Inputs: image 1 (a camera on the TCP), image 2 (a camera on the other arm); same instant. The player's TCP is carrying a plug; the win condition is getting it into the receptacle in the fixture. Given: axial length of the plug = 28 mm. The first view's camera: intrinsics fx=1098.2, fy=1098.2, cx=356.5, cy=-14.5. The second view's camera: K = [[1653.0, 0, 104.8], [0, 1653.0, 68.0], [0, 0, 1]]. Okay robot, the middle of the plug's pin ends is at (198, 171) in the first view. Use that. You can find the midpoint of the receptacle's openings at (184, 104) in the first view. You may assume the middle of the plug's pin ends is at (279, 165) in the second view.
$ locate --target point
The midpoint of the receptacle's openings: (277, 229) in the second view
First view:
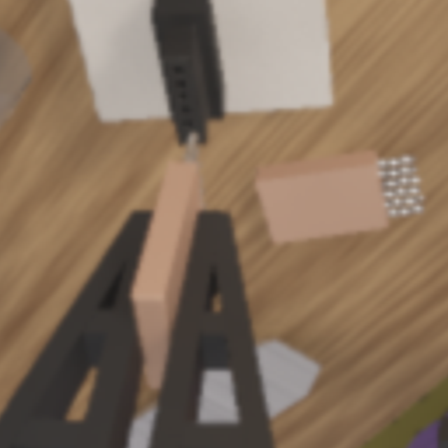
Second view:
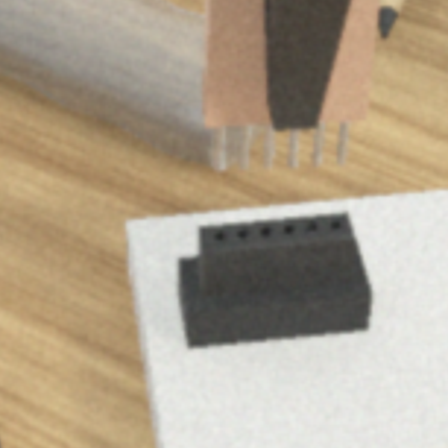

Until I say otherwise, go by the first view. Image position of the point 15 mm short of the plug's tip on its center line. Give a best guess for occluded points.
(177, 257)
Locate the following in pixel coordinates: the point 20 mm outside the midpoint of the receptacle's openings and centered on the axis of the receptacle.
(172, 209)
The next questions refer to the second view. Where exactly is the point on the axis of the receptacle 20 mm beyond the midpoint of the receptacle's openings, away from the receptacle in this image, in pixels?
(285, 95)
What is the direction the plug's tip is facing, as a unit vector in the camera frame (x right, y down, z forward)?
[0.01, 0.81, 0.58]
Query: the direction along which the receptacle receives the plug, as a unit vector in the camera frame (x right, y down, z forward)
[0.03, 0.75, 0.67]
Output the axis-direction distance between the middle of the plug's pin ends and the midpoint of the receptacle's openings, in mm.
12.7
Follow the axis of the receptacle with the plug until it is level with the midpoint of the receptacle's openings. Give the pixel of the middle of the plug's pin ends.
(274, 248)
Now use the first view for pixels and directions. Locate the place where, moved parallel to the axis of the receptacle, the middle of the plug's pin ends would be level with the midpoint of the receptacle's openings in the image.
(203, 107)
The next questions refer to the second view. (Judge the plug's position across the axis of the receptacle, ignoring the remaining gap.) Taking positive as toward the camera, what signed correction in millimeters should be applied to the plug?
-2.7 mm
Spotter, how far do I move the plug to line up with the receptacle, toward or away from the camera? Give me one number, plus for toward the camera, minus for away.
-2.7 mm
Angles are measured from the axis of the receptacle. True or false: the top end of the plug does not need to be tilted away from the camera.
True
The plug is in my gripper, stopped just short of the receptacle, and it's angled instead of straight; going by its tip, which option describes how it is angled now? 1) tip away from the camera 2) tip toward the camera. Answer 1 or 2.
2
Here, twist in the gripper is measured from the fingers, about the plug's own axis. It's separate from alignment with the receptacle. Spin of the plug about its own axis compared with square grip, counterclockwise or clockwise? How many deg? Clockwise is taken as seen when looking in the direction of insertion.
0°
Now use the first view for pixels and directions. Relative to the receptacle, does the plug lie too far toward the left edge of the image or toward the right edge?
It lies too far toward the right edge.
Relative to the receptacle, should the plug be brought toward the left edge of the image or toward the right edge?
It should be brought toward the left edge.
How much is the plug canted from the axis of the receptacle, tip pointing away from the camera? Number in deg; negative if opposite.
1
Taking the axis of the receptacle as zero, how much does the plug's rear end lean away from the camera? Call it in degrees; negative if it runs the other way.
-1
